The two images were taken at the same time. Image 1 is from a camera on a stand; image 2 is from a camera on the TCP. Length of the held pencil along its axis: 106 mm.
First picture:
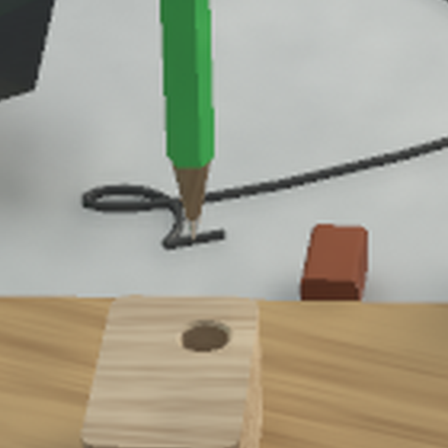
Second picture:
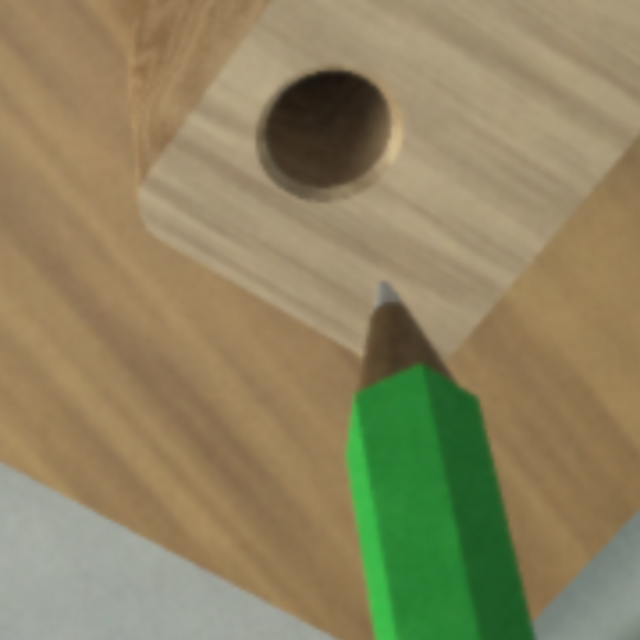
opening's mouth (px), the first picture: [204, 335]
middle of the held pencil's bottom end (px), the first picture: [194, 236]
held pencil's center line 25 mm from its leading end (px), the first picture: [190, 143]
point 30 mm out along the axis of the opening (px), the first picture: [198, 228]
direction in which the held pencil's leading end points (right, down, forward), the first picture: [0.03, 0.82, 0.57]
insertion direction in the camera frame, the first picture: [0.04, 0.83, 0.56]
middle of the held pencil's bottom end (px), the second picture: [383, 286]
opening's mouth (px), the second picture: [329, 134]
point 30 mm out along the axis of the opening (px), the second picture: [360, 306]
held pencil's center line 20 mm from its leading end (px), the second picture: [409, 415]
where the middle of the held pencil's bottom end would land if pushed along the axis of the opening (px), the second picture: [351, 120]
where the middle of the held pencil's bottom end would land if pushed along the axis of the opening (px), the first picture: [199, 340]
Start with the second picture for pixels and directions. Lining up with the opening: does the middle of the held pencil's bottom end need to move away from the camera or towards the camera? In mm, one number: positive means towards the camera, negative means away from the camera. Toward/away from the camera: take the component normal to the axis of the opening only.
-1
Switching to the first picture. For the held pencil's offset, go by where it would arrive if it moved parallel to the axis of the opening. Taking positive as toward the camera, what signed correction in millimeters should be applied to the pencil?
-2 mm
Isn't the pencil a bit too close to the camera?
Yes
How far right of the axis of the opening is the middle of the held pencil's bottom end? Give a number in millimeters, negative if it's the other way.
-1
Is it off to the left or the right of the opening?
left
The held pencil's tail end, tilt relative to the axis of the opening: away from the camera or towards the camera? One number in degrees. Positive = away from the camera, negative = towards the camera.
-1
